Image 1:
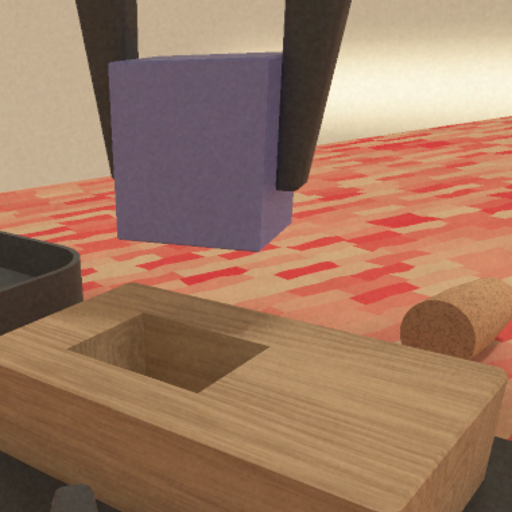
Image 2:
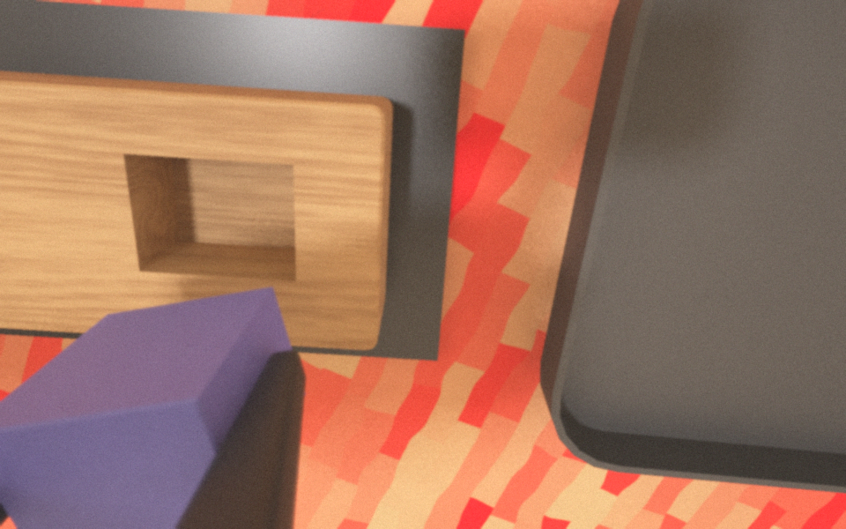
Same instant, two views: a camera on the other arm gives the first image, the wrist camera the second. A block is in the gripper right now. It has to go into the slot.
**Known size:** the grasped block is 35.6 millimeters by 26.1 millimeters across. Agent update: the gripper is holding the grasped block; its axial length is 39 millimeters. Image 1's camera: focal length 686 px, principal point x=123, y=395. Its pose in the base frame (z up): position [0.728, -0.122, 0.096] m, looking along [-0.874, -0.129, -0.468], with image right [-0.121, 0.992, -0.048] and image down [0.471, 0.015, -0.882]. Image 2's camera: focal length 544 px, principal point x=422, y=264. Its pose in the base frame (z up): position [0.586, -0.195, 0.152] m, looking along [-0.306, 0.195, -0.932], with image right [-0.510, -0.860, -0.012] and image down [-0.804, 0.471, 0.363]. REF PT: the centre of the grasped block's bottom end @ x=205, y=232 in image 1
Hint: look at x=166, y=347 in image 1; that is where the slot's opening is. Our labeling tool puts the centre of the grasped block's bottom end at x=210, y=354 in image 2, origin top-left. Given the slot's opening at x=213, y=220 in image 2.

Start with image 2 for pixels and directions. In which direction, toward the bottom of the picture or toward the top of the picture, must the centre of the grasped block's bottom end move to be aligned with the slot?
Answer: up

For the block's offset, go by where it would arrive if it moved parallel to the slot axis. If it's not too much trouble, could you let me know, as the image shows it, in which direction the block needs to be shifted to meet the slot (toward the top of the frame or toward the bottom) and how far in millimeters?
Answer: Toward the top of the frame, 23.5 mm

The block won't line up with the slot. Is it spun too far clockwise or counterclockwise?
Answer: It's spun 13.9° too far counterclockwise.

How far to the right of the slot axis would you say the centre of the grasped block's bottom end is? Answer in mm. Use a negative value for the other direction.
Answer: 4.0

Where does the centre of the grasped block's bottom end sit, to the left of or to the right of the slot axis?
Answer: right

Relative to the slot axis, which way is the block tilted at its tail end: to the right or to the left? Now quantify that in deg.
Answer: 0.0 deg
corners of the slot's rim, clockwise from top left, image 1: x=65, y=349, x=143, y=312, x=270, y=346, x=197, y=393
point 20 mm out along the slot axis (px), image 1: x=165, y=265
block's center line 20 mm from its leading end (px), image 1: x=206, y=147
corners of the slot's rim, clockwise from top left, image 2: x=123, y=153, x=293, y=164, x=296, y=281, x=139, y=271
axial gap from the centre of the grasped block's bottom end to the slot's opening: 21.3 mm
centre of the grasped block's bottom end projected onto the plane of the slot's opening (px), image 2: x=242, y=310
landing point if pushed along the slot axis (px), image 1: x=205, y=313
